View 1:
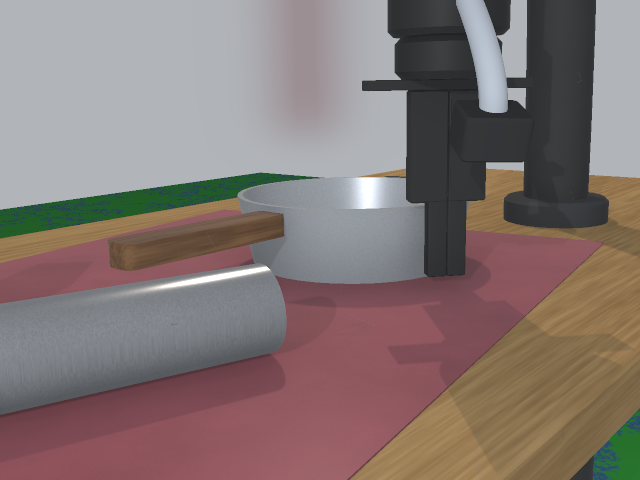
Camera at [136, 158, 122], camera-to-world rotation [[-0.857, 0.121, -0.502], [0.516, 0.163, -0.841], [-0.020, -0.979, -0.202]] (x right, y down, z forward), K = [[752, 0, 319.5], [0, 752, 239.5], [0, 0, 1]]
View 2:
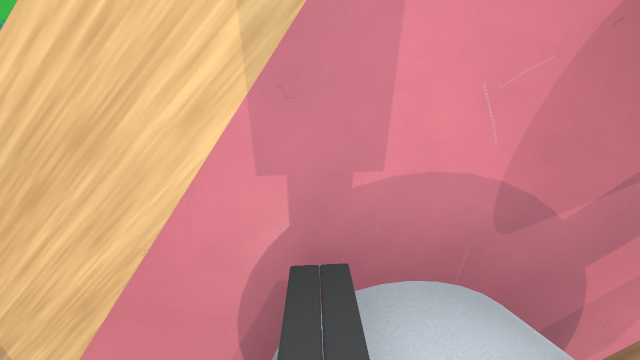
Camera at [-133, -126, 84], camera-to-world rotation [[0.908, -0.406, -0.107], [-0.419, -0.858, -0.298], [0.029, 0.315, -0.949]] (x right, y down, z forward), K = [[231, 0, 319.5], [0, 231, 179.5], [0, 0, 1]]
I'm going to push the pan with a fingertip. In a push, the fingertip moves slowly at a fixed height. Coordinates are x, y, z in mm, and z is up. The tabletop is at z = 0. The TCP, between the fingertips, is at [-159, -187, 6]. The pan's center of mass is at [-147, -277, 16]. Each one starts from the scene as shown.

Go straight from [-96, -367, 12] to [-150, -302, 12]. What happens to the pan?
It slides, and turns clockwise by about 20° (seen from above).

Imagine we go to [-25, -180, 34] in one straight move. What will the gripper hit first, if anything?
Nothing

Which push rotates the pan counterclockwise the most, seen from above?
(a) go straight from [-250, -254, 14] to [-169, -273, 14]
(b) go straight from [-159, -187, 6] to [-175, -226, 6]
(b)

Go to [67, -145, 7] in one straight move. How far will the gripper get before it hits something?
About 136 mm

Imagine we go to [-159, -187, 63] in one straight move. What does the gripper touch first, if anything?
Nothing

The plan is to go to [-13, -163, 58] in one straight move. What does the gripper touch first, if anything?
Nothing

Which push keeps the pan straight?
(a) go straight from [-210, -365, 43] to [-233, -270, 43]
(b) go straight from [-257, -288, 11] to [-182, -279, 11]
(b)
